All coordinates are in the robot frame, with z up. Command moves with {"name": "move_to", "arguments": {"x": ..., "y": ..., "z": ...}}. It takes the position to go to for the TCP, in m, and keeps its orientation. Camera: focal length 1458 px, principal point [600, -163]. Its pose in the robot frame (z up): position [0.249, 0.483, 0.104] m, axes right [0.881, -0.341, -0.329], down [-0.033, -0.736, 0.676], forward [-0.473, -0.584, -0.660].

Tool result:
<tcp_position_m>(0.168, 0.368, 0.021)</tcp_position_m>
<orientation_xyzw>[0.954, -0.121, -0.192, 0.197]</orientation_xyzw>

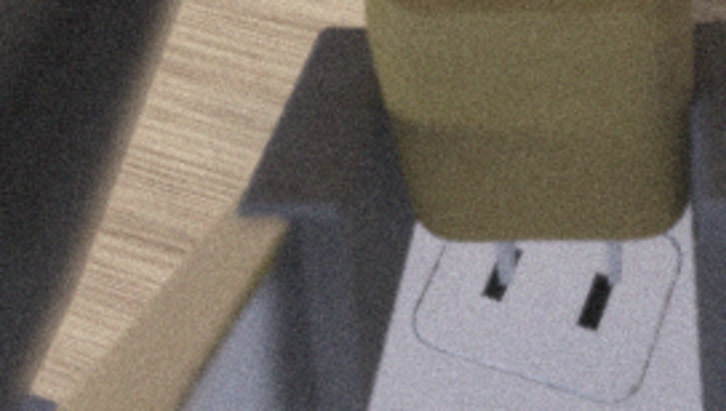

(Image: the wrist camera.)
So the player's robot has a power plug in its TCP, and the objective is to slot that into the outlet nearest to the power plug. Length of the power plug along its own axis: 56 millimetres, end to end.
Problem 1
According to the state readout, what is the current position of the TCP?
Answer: (0.168, 0.368, 0.021)

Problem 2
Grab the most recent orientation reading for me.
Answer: [0.954, -0.121, -0.192, 0.197]

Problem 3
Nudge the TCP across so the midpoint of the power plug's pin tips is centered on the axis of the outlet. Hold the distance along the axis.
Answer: {"name": "move_to", "arguments": {"x": 0.165, "y": 0.369, "z": 0.019}}
